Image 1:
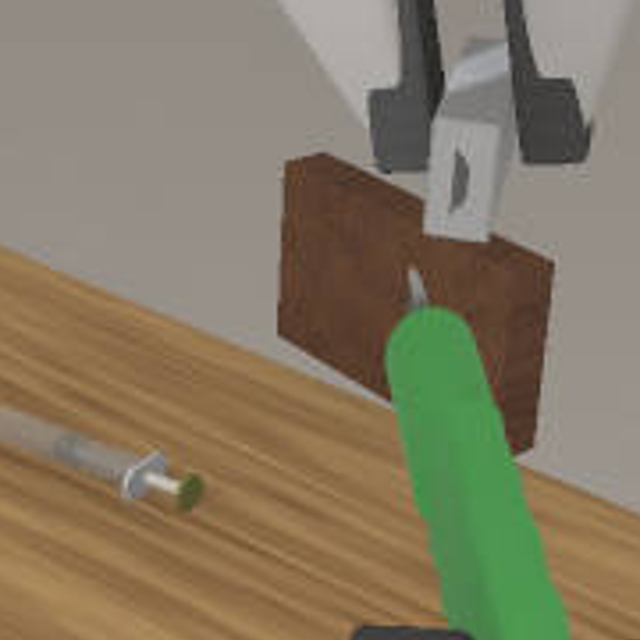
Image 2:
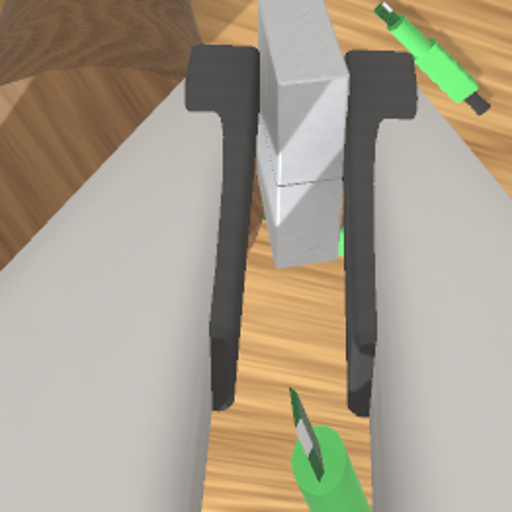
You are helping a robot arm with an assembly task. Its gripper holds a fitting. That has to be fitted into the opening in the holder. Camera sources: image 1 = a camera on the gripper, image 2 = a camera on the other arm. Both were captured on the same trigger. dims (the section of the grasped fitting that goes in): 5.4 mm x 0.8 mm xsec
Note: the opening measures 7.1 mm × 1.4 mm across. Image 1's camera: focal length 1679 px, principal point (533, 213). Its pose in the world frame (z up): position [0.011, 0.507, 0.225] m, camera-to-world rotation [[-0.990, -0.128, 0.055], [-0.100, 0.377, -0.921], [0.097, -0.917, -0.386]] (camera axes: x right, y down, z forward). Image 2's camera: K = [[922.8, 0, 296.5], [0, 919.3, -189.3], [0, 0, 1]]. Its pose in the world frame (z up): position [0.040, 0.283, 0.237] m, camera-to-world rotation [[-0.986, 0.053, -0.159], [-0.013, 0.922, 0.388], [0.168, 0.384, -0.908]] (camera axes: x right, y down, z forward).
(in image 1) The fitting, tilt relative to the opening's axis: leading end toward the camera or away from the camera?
Away
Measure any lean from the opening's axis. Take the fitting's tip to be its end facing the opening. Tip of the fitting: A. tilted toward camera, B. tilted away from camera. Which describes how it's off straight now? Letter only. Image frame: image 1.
B
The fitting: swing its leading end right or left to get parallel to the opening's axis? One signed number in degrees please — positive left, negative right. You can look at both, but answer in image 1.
-15
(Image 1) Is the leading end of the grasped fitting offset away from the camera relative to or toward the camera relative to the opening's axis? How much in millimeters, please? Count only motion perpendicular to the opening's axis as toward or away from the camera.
Toward, 2.7 mm
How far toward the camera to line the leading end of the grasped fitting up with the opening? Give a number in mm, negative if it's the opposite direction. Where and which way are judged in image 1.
-2.7
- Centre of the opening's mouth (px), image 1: (460, 182)
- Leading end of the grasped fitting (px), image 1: (413, 293)
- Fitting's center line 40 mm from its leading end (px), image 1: (494, 592)
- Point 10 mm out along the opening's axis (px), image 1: (444, 228)
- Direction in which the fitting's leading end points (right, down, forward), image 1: [-0.18, -0.39, 0.90]
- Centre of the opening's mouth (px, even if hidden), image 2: (295, 215)
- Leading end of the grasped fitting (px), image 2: (295, 406)
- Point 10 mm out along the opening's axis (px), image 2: (293, 280)
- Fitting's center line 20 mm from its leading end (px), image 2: (338, 503)
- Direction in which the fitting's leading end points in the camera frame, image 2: [-0.27, -0.87, -0.41]
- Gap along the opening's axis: 27.9 mm
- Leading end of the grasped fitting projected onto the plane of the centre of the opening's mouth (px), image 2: (301, 237)
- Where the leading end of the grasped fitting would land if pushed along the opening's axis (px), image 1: (463, 156)
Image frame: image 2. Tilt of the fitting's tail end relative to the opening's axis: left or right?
Right
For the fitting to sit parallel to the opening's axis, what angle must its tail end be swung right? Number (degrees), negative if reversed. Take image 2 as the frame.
-17
